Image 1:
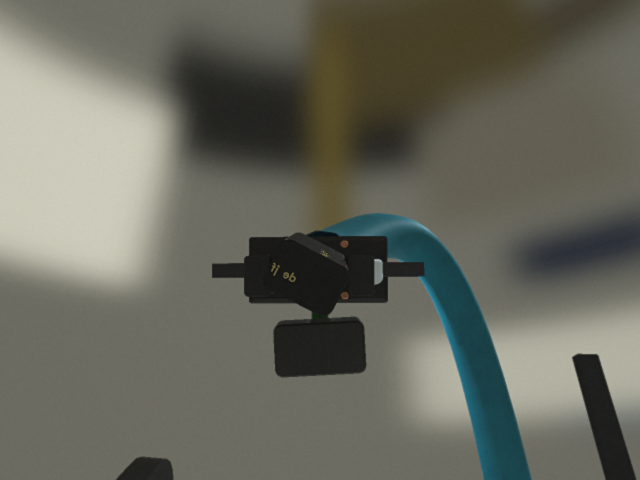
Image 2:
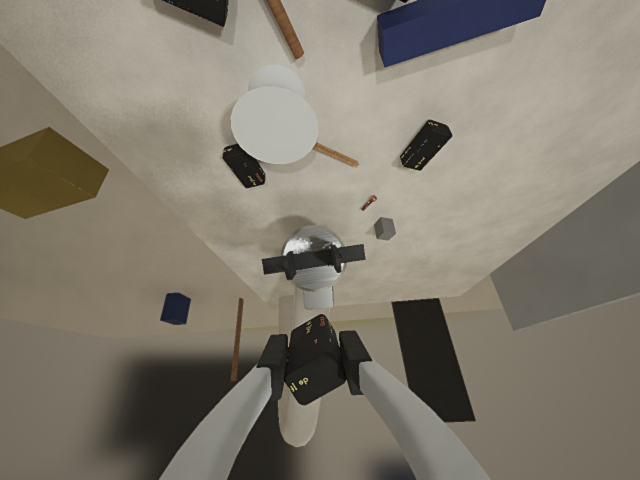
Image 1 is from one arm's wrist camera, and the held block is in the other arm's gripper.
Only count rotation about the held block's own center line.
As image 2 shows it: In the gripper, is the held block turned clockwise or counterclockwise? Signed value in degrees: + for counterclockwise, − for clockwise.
28.0
